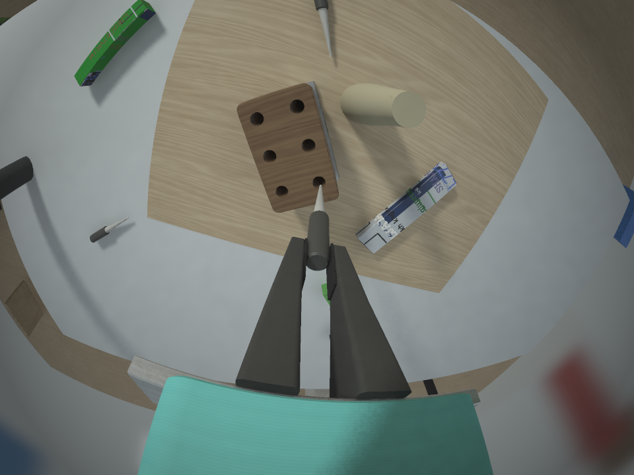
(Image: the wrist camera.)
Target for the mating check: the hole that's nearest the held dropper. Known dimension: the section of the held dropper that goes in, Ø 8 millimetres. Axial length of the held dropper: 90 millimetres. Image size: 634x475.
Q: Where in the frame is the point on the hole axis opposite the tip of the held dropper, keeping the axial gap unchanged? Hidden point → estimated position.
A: [318, 185]
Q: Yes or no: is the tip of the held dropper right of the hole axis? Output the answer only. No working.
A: yes
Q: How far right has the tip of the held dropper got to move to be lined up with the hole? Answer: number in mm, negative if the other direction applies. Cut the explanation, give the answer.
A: -1
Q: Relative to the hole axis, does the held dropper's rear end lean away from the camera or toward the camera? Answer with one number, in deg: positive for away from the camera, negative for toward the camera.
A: 2
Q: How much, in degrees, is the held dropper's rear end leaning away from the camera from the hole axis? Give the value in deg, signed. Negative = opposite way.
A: 2
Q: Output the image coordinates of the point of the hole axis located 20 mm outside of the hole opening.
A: [318, 192]
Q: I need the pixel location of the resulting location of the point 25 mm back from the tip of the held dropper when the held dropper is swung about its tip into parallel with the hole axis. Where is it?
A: [320, 198]
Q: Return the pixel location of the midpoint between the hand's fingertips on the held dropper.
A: [317, 248]
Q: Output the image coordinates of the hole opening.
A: [319, 182]
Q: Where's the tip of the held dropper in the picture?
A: [320, 185]
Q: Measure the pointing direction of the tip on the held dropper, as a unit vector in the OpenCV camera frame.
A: [0.03, -0.57, 0.82]
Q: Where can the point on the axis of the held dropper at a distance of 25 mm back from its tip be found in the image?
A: [320, 199]
